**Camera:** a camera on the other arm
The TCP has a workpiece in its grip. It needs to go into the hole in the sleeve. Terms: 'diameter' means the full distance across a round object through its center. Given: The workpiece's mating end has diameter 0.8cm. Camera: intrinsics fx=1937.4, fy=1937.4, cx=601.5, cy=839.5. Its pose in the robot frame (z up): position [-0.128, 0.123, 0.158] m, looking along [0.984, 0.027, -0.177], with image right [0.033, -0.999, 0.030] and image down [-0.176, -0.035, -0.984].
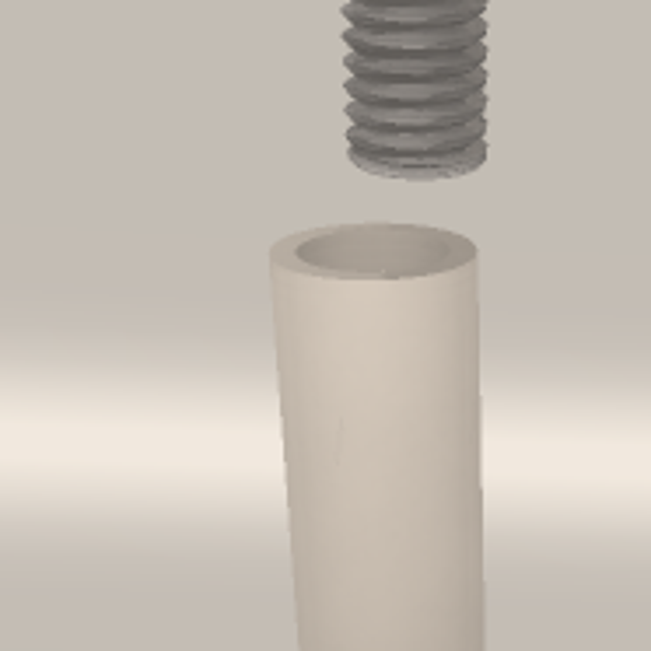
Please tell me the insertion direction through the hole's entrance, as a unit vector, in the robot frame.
[0.38, 0.00, -0.93]
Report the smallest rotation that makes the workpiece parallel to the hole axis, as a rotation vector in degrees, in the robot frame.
[-2, 3, -1]
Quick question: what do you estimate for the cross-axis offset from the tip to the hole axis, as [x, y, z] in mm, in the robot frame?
[1.3, 2.9, 0.5]
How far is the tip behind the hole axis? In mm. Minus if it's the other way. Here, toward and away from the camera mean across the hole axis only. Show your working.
Tip at (417, 159), hole at (373, 250)
Gap along the axis ≈ 5.5 mm
Pushed straight in, it lands at (420, 258)
Its miss has a component of 8.6 px toward the viewer
Scale that way ≈ 4.86 px/mm
Offset = 8.6 / 4.86 = 1.8 mm
=> -1.8
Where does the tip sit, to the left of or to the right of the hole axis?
right
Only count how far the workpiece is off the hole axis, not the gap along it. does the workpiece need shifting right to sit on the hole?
no
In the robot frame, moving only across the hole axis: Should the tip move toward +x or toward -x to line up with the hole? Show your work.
Move to the right ≈ -2.7 mm, along [0.13, -0.99, 0.05]
Move away from the viewer ≈ 1.8 mm, along [0.92, 0.14, 0.37]
x: -2.7 × 0.13 + 1.8 × 0.92 = 1.3 mm
=> +x
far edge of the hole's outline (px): (373, 229)
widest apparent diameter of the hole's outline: 154 px
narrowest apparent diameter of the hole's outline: 42 px
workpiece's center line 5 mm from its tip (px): (415, 65)
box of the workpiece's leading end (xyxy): [347, 139, 485, 181]
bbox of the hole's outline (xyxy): [296, 229, 449, 272]
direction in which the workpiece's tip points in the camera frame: [-0.04, 0.81, 0.58]
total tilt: 4°
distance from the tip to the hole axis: 3.2 mm
